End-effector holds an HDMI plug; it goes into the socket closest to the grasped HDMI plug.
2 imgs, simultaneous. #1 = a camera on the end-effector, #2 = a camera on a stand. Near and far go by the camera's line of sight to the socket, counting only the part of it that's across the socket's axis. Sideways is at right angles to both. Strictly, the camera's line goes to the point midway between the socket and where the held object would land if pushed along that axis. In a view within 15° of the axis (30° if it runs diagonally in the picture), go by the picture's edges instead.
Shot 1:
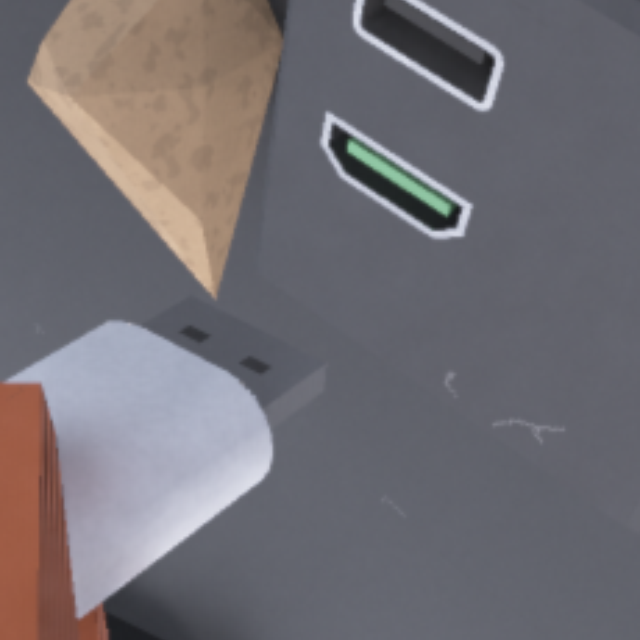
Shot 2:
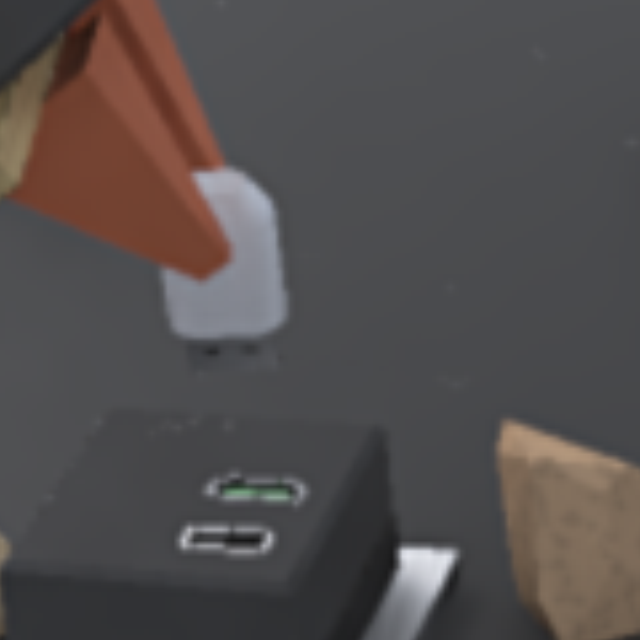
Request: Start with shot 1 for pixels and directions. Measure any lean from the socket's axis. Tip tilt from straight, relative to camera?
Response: 10.0° away from the camera.
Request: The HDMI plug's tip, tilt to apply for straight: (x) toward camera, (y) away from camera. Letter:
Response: x
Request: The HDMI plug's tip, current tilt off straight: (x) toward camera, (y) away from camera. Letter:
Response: y
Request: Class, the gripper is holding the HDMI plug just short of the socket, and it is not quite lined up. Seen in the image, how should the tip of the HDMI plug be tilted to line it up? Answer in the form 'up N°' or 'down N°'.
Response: up 7.1°
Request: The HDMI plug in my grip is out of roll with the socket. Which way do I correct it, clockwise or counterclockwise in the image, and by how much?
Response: Clockwise, by 13.1°.
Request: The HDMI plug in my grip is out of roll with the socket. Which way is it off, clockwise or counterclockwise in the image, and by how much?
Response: Counterclockwise, by 13.1°.
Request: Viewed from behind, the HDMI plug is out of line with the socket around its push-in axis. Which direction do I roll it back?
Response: Clockwise
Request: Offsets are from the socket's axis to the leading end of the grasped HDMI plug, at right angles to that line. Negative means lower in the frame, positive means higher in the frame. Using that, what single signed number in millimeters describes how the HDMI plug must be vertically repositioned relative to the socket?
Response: +2.8 mm
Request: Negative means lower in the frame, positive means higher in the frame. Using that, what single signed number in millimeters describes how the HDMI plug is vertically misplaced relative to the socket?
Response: -2.8 mm
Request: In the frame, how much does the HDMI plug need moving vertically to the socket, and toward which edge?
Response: 2.8 mm, toward the top edge
